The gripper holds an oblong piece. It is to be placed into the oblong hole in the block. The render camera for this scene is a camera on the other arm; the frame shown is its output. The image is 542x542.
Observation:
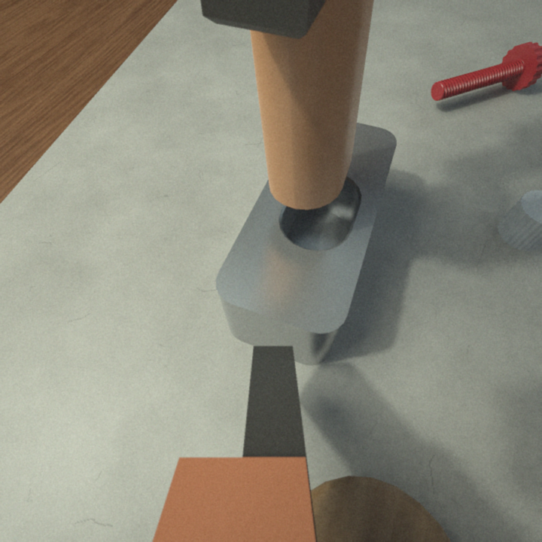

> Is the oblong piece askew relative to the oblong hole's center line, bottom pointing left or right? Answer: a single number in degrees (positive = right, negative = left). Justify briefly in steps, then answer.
Bottom at (311, 168)
30 mm back along its center line: (312, 90)
If it were straight, that would be at (320, 91)
The difference has a component of 7.7 px left
At about 3.31 px/mm, that's 7.7 / 3.31 = 2.3 mm
Its back end leans asin(2.3 / 30) = 4° that way, so its bottom points right
So: +4
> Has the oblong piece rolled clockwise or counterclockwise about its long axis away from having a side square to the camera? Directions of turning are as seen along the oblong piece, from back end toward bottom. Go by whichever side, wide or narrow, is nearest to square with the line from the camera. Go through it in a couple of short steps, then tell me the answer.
Across its bottom, its midline runs from (277, 162) to (346, 174)
Square to the camera, that would run from (275, 168) to (347, 167)
So it's rolled about 15° clockwise
So: Clockwise
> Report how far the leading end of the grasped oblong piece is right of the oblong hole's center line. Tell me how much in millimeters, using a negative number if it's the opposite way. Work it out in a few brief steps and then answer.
Bottom at (311, 168), oblong hole at (321, 207)
Gap along the axis ≈ 18.0 mm
Pushed straight in, it lands at (307, 201)
Its miss has a component of 14.2 px left
Scale that way ≈ 2.39 px/mm
Offset = 14.2 / 2.39 = 5.9 mm
So: -5.9
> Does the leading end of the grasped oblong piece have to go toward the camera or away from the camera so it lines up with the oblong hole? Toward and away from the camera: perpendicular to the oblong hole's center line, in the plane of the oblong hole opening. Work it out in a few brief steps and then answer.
Bottom at (311, 168), oblong hole at (321, 207)
Gap along the axis ≈ 18.0 mm
Pushed straight in, it lands at (307, 201)
Its miss has a component of 4.5 px away from the camera
Scale that way ≈ 1.79 px/mm
Offset = 4.5 / 1.79 = 2.5 mm
So: Toward
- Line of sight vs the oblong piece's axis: 49°
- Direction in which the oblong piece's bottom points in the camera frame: [0.09, 0.53, 0.85]
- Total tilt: 4°
